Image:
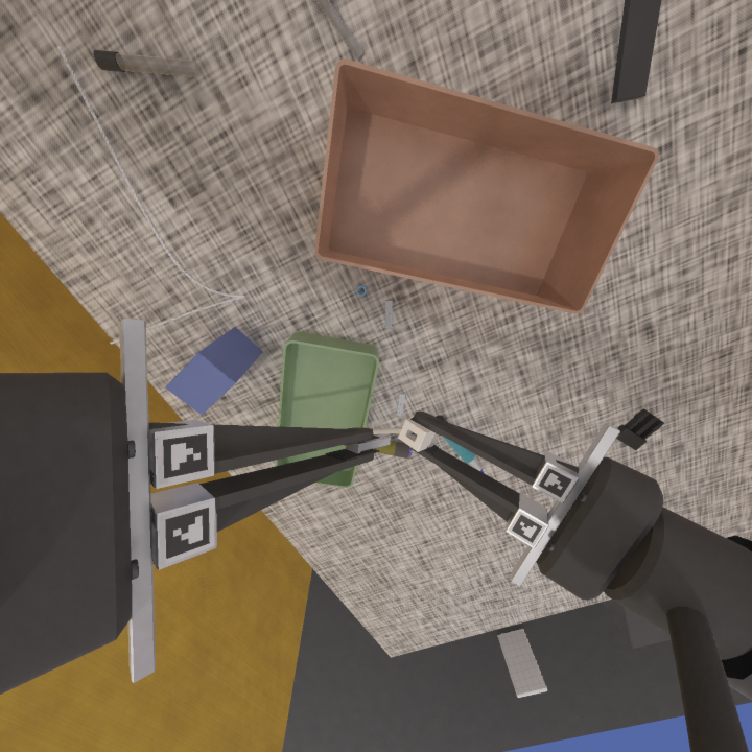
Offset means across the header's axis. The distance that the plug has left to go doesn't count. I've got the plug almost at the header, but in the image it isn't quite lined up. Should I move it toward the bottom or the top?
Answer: bottom

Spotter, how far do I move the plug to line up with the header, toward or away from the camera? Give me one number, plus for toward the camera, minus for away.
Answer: +2 mm

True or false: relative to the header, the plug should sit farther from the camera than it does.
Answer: False

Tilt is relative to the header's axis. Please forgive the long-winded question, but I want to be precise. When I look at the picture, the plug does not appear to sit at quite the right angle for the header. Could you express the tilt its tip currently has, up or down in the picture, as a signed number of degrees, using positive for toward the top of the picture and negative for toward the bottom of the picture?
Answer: -2°

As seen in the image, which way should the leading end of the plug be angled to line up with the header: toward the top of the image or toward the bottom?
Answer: top

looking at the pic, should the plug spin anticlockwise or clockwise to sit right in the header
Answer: clockwise

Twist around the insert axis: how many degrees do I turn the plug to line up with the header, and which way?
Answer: 18°, clockwise

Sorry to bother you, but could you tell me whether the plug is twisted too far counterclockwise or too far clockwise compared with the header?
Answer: Counterclockwise
